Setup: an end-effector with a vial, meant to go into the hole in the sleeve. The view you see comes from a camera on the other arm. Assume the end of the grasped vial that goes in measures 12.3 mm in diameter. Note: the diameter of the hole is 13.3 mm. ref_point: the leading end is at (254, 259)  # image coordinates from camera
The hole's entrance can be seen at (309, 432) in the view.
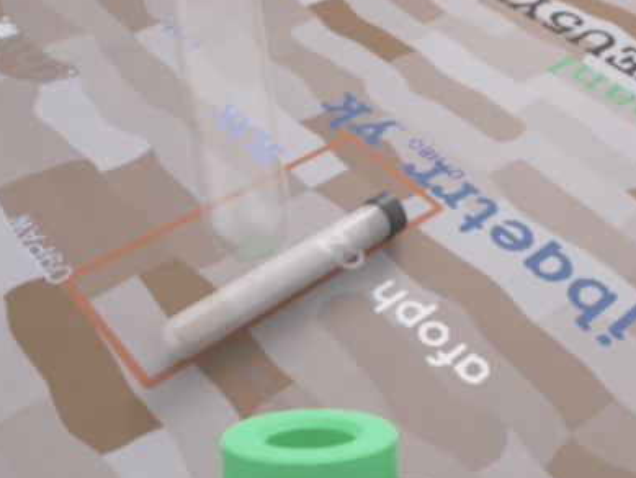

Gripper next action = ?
Swing the vial's back end 7 degrees to the right and 4 degrees further from the camera, pivoting on its leading end. Move the vial 7.3 mm to the right and 0.7 mm further from the camera. Then push it straight in.
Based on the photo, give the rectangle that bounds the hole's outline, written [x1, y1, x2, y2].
[263, 419, 355, 446]
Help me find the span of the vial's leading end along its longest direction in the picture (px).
17
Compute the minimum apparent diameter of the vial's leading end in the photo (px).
2
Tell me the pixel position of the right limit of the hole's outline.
(355, 430)
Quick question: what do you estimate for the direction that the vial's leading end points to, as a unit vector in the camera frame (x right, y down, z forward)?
[0.14, 0.98, 0.11]
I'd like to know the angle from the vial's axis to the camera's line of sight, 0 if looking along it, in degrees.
82
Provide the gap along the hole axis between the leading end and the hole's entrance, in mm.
25.2
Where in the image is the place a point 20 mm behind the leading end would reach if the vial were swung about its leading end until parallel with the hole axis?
(251, 117)
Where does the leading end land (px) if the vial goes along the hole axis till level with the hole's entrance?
(258, 436)
